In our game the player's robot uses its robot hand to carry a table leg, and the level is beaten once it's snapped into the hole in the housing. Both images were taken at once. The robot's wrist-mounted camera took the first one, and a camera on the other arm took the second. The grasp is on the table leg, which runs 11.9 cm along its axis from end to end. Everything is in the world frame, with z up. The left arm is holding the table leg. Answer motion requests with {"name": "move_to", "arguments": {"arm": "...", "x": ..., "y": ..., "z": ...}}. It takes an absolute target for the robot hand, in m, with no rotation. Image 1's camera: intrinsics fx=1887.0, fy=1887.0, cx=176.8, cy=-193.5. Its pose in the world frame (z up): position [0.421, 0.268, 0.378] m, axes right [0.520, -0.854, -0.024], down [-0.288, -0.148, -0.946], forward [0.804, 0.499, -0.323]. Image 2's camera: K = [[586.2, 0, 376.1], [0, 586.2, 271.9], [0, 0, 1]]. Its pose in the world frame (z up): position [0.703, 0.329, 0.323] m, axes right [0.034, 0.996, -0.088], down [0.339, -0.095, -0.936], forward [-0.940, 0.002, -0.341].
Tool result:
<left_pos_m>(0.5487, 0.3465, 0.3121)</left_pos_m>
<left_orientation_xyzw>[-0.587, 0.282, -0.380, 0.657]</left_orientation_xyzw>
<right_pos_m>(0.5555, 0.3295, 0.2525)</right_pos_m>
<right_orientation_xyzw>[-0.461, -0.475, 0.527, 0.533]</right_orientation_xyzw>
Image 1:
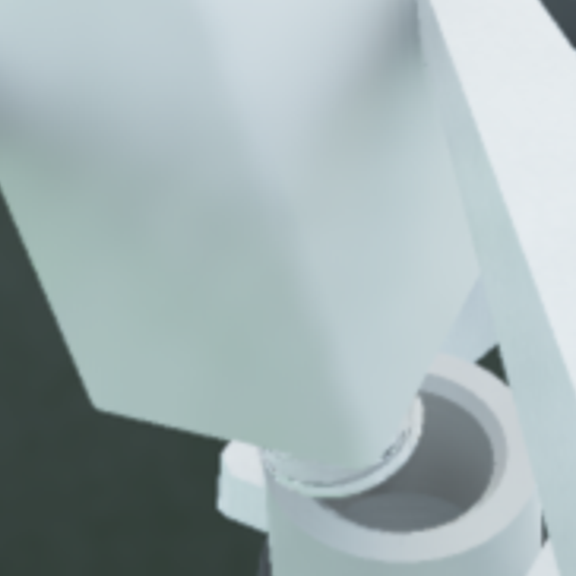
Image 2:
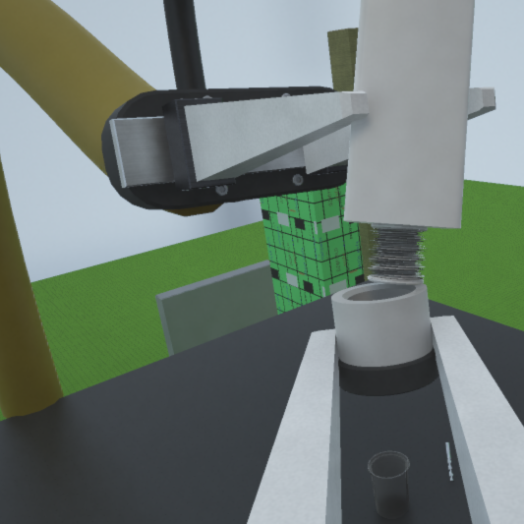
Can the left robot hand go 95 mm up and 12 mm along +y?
{"name": "move_to", "arguments": {"arm": "left", "x": 0.5487, "y": 0.3585, "z": 0.4071}}
